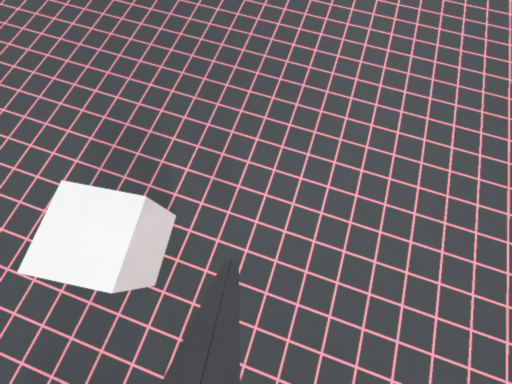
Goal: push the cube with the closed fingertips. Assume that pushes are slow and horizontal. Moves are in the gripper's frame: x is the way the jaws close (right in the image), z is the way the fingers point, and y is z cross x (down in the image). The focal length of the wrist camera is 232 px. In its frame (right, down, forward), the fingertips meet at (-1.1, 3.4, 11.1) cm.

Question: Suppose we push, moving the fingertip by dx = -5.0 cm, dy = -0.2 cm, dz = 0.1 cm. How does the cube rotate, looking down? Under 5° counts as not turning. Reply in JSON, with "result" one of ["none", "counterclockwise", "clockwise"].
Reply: {"result": "clockwise"}

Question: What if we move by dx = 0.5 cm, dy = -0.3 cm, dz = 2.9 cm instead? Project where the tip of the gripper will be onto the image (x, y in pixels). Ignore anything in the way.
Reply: (246, 235)

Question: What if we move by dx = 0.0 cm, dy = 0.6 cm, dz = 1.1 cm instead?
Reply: (234, 262)

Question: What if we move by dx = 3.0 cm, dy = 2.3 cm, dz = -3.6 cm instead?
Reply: (309, 373)

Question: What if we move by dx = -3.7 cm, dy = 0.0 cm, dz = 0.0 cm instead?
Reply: (154, 261)

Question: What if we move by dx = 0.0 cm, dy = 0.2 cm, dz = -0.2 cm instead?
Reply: (232, 269)

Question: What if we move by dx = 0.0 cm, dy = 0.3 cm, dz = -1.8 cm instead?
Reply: (227, 289)
